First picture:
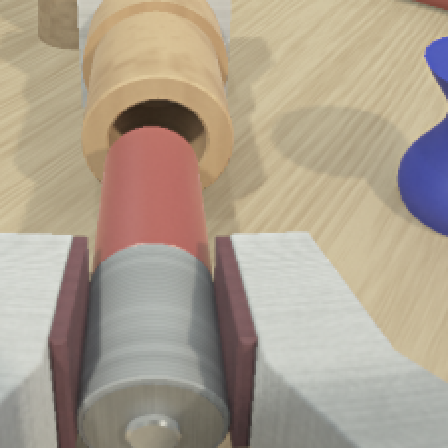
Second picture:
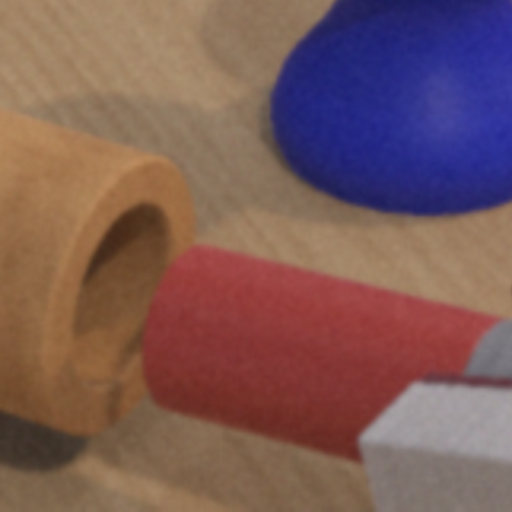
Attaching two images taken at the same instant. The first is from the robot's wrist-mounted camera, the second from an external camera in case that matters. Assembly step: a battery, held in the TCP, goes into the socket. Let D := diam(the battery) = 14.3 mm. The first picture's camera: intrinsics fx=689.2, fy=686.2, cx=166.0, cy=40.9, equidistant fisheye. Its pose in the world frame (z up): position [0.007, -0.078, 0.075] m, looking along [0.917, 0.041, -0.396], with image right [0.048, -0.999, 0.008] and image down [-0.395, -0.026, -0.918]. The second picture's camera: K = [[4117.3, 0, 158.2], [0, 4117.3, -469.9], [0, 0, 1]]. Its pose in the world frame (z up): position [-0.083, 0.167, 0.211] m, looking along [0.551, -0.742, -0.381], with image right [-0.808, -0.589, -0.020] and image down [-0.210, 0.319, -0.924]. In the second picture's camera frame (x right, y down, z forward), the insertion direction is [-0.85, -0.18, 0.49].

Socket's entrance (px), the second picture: (124, 297)
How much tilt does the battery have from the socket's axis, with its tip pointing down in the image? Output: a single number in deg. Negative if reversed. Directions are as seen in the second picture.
3.1
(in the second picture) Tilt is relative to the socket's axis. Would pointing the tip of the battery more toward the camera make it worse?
No
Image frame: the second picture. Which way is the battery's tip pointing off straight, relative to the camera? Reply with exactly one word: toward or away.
away
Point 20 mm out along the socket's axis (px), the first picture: (160, 220)
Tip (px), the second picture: (184, 326)
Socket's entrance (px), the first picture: (157, 143)
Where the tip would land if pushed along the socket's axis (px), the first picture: (151, 144)
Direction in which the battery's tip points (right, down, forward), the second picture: [-0.84, -0.12, 0.53]
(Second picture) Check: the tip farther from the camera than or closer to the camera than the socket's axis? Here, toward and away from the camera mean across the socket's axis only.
Closer
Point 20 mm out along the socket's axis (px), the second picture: (327, 363)
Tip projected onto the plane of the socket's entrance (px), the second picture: (117, 304)
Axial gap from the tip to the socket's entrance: 6.7 mm
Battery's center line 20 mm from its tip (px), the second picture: (390, 380)
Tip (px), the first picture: (151, 167)
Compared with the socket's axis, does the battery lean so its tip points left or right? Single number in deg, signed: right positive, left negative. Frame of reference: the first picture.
0.3
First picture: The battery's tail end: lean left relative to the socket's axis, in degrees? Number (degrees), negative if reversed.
0.3
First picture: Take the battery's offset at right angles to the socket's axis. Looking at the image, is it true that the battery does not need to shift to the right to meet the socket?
No
